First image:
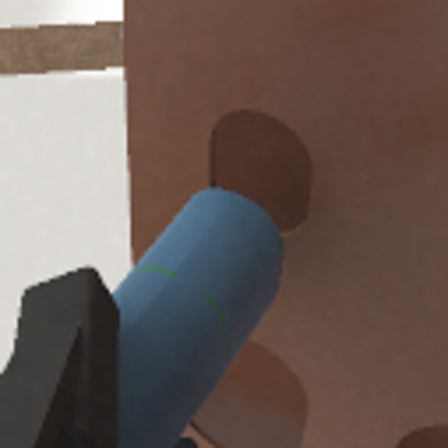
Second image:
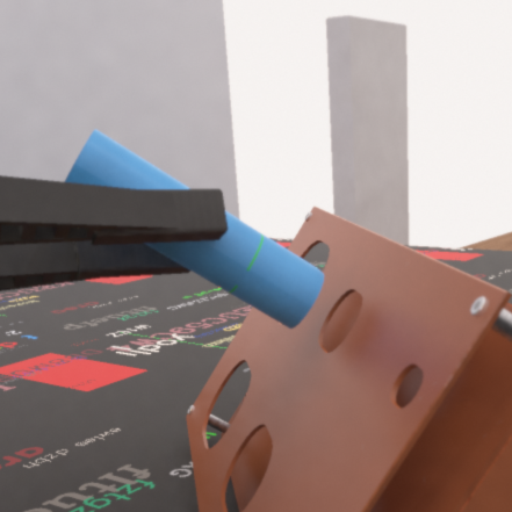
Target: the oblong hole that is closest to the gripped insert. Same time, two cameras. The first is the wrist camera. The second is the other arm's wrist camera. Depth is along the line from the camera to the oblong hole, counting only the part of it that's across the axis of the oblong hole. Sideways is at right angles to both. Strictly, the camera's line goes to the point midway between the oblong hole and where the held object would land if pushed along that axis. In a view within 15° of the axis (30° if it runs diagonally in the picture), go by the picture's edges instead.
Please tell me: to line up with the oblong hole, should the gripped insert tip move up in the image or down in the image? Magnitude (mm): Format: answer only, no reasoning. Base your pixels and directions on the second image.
Down, 0.1 mm
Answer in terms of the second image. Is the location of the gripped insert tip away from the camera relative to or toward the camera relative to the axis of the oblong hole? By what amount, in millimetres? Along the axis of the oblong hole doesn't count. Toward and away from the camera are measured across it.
Away, 9.5 mm
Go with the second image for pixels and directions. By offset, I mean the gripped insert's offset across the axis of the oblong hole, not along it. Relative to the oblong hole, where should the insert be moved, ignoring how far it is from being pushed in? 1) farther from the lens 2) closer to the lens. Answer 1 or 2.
2
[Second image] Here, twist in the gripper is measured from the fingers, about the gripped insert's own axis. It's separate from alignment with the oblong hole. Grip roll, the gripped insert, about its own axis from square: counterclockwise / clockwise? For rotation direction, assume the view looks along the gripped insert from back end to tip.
Clockwise
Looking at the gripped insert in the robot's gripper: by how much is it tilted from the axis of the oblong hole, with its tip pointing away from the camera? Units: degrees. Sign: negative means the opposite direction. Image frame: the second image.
0.0
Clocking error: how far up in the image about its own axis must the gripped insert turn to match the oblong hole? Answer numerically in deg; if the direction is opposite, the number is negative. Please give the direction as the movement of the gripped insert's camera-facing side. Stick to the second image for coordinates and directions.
0.3
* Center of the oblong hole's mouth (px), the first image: [259, 176]
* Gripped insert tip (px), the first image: [232, 251]
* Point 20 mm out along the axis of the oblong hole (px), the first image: [207, 244]
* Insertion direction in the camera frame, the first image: [0.55, -0.52, 0.66]
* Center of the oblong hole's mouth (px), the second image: [339, 320]
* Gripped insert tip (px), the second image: [303, 298]
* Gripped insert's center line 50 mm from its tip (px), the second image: [158, 210]
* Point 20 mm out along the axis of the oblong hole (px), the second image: [284, 286]
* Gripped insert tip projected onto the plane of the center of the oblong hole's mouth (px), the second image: [332, 315]
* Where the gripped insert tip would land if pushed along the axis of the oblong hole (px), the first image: [258, 215]
